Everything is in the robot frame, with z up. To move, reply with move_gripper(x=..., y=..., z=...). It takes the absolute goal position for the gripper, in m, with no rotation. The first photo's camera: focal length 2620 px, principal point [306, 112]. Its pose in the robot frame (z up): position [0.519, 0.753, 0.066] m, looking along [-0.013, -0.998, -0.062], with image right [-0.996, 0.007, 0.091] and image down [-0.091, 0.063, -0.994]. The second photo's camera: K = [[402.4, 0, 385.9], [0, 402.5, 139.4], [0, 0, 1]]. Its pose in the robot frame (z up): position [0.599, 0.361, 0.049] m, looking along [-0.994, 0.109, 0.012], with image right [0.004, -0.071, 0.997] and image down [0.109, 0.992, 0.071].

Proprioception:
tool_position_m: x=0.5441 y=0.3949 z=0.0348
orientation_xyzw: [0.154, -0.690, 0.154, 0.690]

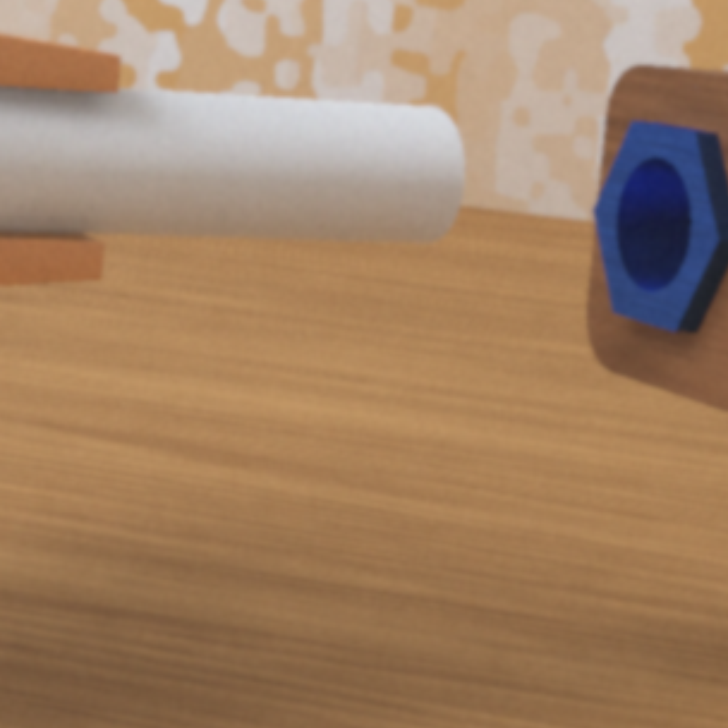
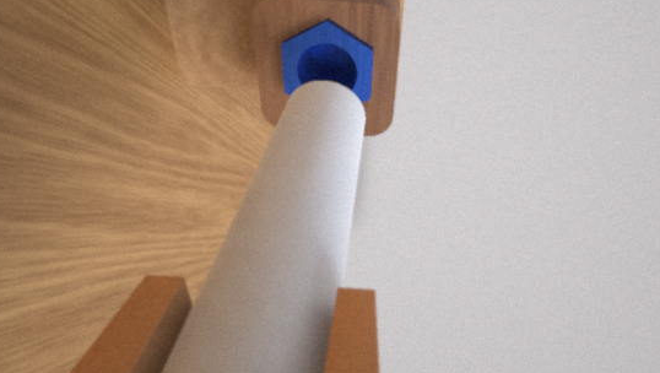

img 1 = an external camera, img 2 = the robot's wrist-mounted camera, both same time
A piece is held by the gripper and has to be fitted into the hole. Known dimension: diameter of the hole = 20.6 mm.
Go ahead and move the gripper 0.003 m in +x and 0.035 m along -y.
move_gripper(x=0.5471, y=0.3599, z=0.0348)

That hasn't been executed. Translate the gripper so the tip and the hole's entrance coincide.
move_gripper(x=0.5083, y=0.3823, z=0.0294)
